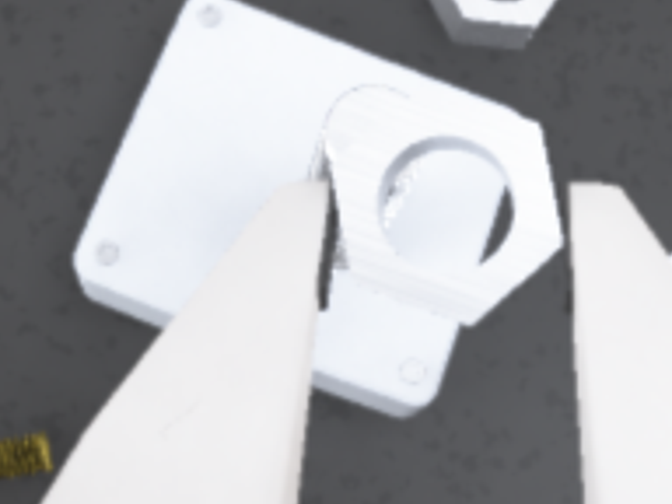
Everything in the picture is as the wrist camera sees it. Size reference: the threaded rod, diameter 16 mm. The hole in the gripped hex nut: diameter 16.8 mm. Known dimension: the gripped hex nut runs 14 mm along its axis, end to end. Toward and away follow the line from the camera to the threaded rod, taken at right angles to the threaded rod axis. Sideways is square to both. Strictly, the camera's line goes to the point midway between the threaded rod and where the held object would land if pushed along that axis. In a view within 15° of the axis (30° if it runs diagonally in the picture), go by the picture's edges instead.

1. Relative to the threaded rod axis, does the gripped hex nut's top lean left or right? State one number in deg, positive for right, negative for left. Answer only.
-6.0
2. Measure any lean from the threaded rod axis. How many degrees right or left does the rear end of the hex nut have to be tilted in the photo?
6.0° right.
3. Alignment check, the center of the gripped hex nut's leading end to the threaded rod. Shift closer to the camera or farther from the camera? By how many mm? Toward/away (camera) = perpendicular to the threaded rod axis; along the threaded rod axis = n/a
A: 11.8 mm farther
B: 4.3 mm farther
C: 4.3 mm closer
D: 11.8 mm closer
A
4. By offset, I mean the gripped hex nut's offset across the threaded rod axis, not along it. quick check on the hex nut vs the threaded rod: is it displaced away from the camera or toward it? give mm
toward the camera, 11.8 mm
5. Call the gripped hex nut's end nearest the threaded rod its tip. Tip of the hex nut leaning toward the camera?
No
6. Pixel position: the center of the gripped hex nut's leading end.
(449, 214)
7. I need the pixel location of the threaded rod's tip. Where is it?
(376, 133)
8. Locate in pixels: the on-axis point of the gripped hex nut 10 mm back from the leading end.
(446, 206)
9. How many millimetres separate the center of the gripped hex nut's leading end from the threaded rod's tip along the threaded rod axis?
18.2 mm
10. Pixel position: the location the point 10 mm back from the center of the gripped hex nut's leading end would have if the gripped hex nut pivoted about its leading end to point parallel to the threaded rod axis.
(463, 192)
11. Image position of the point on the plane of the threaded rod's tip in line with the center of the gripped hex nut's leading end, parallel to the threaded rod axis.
(426, 247)
